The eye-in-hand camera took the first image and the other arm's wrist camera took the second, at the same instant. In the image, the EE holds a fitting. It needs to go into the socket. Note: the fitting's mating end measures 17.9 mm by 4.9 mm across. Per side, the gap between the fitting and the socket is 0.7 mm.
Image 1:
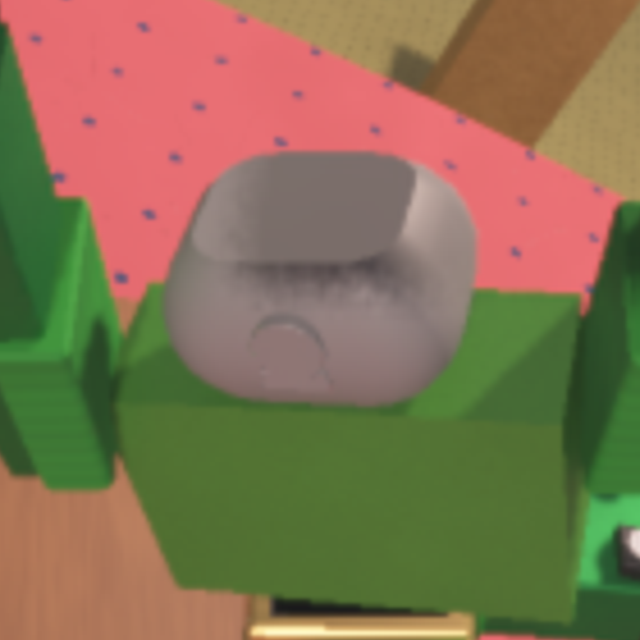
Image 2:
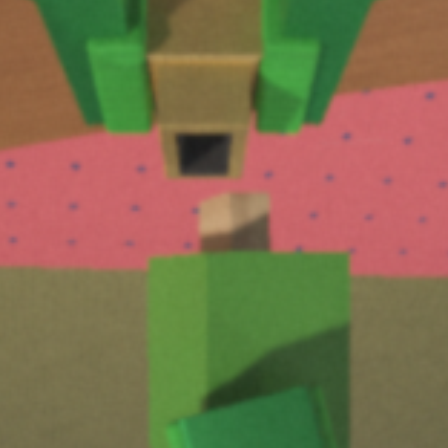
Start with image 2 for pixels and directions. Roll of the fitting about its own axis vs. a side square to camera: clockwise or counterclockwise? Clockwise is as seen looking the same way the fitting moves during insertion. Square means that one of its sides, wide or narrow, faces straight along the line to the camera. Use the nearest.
clockwise

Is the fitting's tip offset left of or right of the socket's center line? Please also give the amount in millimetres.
right, 3.7 mm

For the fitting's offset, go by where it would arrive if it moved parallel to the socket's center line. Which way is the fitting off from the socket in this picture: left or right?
right

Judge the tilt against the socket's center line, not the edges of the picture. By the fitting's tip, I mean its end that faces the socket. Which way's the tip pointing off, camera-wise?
Toward the camera.

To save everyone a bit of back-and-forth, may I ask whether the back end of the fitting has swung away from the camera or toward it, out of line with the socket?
Away

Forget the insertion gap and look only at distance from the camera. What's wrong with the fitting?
Too close to the camera.

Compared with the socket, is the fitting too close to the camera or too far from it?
Too close

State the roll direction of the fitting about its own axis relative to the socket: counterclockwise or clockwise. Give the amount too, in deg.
clockwise, 12°

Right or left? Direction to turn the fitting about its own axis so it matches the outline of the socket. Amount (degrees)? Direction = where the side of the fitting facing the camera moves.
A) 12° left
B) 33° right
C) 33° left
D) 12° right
A

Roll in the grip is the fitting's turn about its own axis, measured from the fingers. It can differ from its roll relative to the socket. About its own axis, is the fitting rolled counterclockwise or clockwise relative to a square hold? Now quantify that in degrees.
clockwise, 12°
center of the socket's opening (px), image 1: (359, 591)
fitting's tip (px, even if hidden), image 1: (392, 583)
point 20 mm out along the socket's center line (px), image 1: (361, 475)
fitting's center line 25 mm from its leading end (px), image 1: (357, 428)
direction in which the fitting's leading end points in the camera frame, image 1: [0.15, 0.55, 0.82]
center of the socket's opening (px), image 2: (203, 156)
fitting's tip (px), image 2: (232, 197)
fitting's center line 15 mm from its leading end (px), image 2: (233, 314)
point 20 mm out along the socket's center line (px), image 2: (203, 305)
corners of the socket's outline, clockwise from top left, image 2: (178, 134), (229, 134), (225, 175), (182, 175)
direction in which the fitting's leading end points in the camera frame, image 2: [-0.01, -1.00, 0.03]
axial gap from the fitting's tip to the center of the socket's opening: 6.6 mm
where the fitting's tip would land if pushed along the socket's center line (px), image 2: (231, 148)
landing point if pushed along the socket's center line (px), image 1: (391, 618)

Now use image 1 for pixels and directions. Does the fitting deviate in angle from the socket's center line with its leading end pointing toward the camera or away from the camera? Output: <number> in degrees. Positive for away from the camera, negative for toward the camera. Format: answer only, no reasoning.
1

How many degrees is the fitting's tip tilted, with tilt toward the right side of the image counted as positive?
9°

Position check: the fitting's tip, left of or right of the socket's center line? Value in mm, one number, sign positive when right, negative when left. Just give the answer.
3.7

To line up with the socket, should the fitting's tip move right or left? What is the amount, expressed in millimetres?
left, 3.7 mm
